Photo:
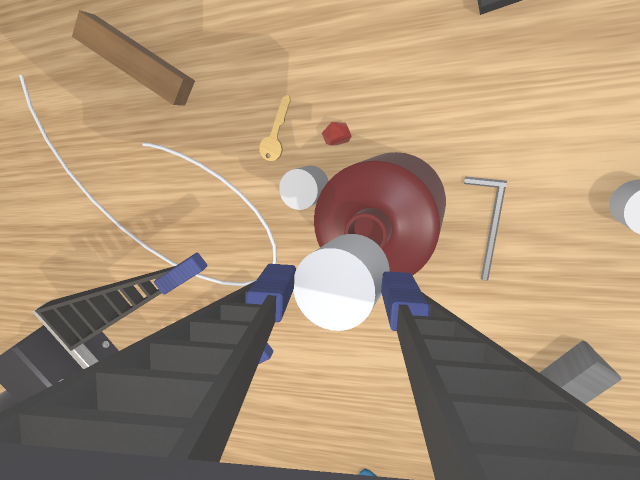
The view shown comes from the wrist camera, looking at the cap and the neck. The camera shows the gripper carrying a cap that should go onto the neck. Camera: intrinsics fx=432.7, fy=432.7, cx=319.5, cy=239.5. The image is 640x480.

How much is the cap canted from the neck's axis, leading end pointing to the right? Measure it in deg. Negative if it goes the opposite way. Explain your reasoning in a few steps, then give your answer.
Leading end at (353, 269)
20 mm back along its center line: (339, 283)
If it were straight, that would be at (339, 287)
The difference has a component of 0.5 px to the left
At about 2.75 px/mm, that's 0.5 / 2.75 = 0.2 mm
Its rear end leans asin(0.2 / 20) = 1° that way, so its leading end points to the right
So: 1

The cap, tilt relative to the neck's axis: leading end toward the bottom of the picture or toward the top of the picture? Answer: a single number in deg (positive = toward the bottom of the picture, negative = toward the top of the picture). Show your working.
Leading end at (353, 269)
20 mm back along its center line: (339, 283)
If it were straight, that would be at (339, 287)
The difference has a component of 3.4 px toward the top of the picture
At about 2.66 px/mm, that's 3.4 / 2.66 = 1.3 mm
Its rear end leans asin(1.3 / 20) = 4° that way, so its leading end points toward the bottom of the picture
So: 4
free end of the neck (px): (365, 234)
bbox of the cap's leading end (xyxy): [318, 233, 389, 304]
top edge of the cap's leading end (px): (354, 233)
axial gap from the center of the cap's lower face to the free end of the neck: 53.9 mm
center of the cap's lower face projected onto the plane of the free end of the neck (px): (378, 236)
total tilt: 4°
